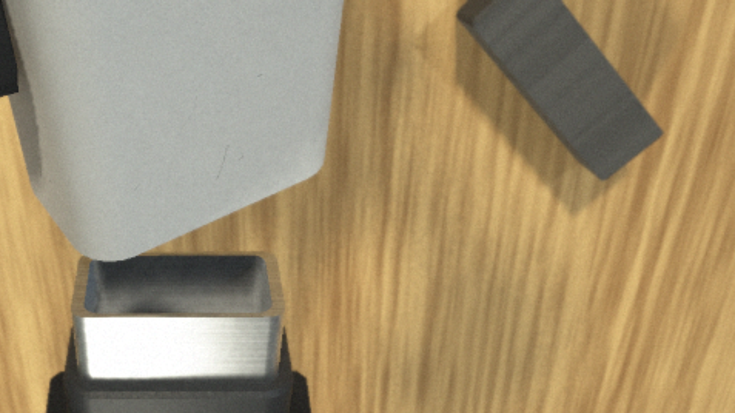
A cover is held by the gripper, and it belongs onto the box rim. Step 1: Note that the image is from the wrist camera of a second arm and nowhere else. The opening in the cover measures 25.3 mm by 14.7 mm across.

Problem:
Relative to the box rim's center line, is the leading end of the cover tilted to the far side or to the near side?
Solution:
Far side

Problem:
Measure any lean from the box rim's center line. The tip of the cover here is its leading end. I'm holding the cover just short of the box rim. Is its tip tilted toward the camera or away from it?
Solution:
Away from the camera.

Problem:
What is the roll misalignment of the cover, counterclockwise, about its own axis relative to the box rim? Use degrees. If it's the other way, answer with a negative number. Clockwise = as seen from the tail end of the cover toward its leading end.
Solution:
30

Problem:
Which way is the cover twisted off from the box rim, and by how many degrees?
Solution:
Counterclockwise, 30°

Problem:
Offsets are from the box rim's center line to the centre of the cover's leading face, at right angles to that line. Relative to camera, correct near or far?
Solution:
Near

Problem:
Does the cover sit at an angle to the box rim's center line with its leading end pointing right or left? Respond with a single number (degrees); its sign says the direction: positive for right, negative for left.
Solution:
3

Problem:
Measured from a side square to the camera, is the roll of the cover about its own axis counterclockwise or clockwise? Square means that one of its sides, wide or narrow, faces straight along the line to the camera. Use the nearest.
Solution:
Counterclockwise

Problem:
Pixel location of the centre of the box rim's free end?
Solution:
[177, 282]

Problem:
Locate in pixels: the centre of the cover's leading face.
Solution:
[177, 169]

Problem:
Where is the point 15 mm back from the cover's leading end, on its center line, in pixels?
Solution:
[168, 33]

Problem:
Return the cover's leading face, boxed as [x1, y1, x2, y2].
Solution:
[33, 92, 323, 262]

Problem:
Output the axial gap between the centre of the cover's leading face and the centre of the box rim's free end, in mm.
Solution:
13 mm

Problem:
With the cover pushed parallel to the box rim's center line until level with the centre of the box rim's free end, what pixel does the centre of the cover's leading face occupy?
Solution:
[177, 272]

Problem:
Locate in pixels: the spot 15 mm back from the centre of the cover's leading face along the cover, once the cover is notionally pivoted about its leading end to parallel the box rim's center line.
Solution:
[176, 18]
